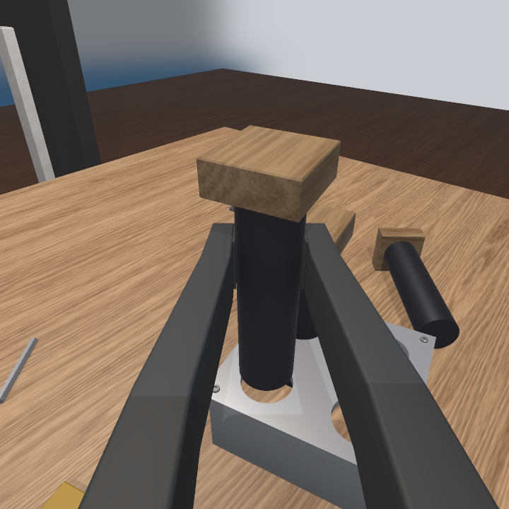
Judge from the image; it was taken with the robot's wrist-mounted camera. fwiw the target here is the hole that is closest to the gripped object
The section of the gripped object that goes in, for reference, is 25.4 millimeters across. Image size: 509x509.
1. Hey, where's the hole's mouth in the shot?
[266, 381]
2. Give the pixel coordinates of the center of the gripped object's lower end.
[266, 367]
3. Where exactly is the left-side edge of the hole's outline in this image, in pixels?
[240, 380]
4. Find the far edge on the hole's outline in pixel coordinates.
[267, 361]
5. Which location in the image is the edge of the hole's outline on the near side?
[266, 403]
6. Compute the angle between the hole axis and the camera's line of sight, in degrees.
40°
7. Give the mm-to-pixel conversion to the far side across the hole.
1.6
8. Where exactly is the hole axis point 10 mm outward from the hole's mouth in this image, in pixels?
[267, 366]
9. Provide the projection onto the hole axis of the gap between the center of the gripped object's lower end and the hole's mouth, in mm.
10.1 mm
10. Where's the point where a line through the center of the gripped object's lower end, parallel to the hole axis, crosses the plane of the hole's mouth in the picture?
[265, 382]
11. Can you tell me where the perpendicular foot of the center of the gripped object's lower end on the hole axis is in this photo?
[267, 366]
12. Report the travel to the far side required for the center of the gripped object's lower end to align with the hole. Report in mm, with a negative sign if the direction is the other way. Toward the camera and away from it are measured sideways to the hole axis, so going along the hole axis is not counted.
0.8
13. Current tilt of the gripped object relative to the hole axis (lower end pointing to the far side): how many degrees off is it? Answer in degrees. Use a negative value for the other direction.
3
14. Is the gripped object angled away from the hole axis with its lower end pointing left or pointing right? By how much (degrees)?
0°
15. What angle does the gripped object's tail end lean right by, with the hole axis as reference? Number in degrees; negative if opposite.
0
